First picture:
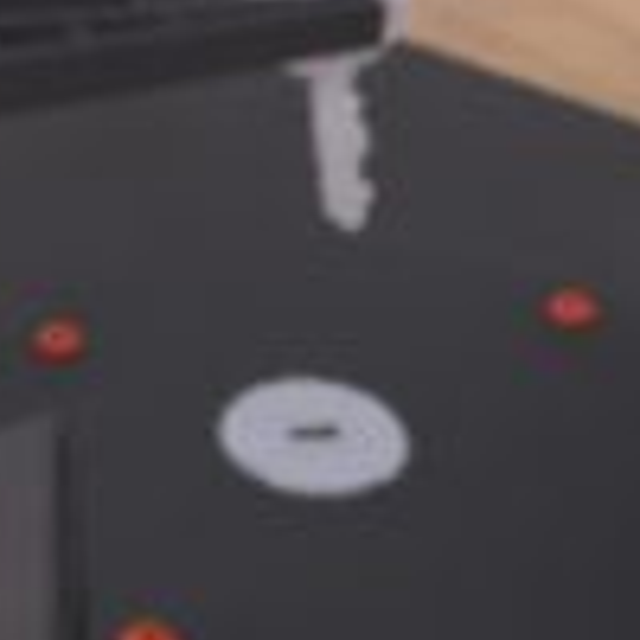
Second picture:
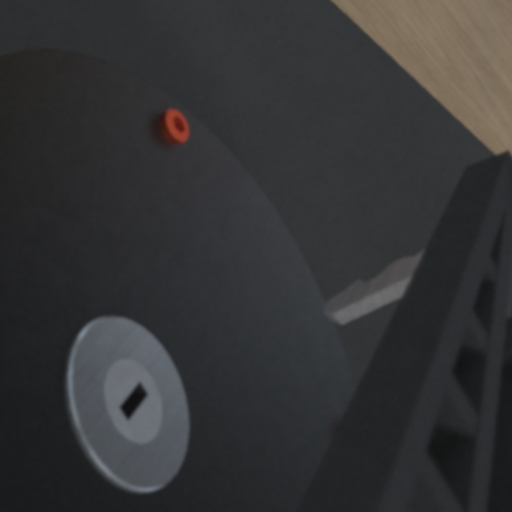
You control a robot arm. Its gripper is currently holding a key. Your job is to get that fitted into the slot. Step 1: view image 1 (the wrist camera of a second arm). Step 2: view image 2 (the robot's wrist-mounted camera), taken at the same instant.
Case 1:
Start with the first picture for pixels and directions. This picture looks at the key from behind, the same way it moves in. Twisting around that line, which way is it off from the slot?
Counterclockwise.

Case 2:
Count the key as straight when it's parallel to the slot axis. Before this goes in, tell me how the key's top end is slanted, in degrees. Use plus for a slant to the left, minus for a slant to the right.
+10.9°

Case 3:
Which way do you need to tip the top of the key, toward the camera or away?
toward

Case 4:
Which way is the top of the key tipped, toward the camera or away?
away

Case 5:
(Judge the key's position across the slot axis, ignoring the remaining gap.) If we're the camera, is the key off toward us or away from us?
away from us

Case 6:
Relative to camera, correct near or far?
Near

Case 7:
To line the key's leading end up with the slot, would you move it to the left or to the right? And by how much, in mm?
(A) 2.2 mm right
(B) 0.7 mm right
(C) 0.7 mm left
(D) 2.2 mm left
D
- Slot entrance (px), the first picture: (314, 433)
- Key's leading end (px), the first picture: (352, 226)
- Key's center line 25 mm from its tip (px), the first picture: (334, 57)
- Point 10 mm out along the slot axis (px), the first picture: (320, 375)
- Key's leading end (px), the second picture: (329, 311)
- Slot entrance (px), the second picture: (133, 400)
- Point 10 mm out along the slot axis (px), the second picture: (189, 379)
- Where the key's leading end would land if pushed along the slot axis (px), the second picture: (137, 384)
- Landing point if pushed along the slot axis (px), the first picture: (330, 427)
